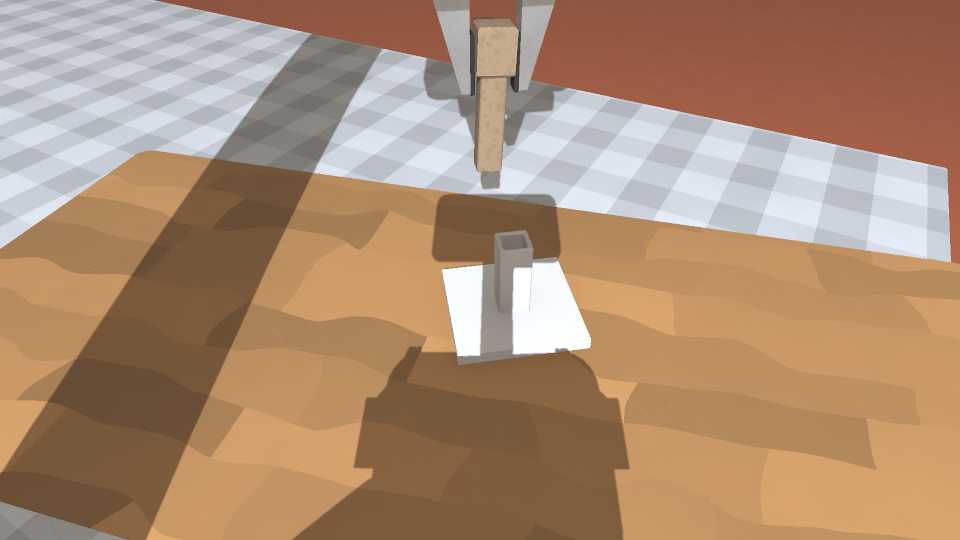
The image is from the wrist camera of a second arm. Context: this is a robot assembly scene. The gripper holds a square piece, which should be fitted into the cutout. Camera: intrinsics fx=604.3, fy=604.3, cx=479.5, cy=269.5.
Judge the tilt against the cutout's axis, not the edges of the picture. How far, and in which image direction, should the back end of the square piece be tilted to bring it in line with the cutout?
3° to the left
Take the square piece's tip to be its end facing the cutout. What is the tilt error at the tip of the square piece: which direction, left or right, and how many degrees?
Left, 3°
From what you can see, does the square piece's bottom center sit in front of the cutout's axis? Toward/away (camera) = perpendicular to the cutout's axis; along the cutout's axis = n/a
No
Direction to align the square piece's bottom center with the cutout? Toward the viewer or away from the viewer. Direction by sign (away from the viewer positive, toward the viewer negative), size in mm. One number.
-9.7
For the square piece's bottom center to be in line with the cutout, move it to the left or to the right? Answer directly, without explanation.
Right
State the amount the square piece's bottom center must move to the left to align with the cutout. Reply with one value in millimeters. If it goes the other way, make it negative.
-12.9
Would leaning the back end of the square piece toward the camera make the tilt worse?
No
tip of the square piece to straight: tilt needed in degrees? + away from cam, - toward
+3°
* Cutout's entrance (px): (513, 240)
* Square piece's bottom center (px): (487, 166)
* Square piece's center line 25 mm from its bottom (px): (490, 113)
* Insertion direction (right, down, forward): [0.01, 0.77, 0.64]
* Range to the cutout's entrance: 29.0 cm
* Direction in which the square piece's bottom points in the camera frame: [-0.04, 0.80, 0.60]
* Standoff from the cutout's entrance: 35.0 mm
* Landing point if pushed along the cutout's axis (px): (487, 228)
